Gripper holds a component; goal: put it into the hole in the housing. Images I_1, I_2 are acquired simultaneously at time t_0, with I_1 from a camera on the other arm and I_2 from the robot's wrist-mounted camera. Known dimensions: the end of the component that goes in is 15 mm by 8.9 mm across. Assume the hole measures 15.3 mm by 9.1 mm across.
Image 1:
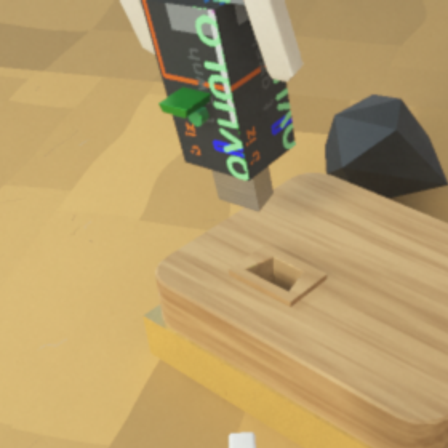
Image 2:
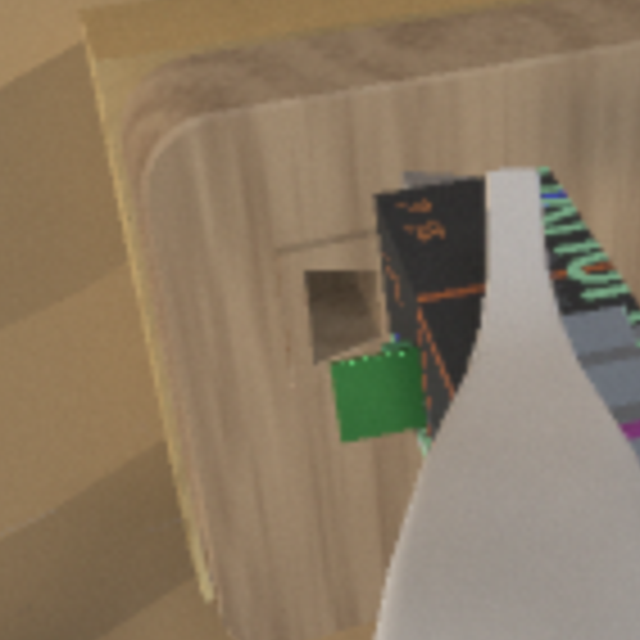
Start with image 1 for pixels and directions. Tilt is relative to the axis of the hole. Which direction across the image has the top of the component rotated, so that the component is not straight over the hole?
Left
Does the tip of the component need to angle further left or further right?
Further left
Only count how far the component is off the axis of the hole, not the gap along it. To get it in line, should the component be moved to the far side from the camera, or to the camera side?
To the camera side, 19.9 mm.
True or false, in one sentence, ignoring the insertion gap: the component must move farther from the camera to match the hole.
False, it must not move farther from the camera.
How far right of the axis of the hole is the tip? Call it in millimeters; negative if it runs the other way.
-6.9
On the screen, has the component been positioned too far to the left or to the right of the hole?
It has been positioned too far to the left.
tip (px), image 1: (249, 198)
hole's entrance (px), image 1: (277, 271)
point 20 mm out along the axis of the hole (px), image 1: (276, 203)
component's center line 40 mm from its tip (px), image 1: (216, 40)
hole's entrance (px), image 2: (346, 312)
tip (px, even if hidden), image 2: (443, 219)
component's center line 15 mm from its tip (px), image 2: (473, 281)
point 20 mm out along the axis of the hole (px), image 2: (392, 410)
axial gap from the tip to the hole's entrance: 10.1 mm
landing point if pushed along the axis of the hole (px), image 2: (416, 176)
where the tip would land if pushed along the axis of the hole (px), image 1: (251, 230)
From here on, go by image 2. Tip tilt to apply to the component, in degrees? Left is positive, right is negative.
+3°
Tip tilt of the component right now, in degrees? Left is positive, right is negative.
-3°
